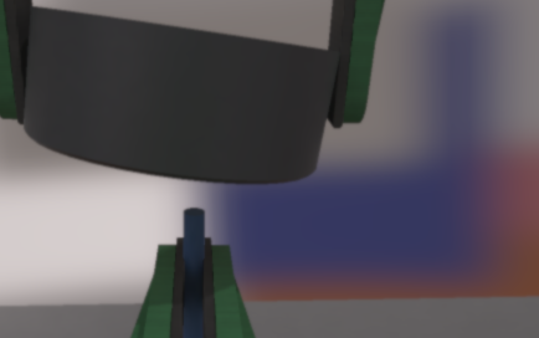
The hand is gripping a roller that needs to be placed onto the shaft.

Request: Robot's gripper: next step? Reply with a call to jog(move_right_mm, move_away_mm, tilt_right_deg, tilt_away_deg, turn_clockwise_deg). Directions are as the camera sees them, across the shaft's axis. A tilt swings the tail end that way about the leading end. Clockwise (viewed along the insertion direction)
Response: jog(4.1, 1.9, -8, -6, 0)

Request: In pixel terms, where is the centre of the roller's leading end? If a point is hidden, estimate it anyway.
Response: (171, 147)

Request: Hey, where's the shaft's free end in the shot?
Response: (194, 211)

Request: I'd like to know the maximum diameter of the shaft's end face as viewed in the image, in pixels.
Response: 22

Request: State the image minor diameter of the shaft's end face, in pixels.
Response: 8

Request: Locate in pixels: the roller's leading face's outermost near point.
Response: (171, 179)

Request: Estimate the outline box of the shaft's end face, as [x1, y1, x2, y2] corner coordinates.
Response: [183, 207, 205, 215]

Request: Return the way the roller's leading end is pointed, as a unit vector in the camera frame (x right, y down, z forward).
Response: [-0.14, 0.94, 0.30]

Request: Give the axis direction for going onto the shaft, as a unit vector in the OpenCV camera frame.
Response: [0.00, 0.91, 0.41]

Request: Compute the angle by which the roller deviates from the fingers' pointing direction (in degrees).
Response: 10

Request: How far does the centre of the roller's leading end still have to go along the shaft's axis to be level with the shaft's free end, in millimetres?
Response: 13.1 mm

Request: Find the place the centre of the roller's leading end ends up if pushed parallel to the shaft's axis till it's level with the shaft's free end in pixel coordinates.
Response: (172, 215)

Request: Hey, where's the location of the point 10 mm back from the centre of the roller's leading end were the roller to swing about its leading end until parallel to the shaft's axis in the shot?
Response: (171, 89)

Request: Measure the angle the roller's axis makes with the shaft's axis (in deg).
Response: 10
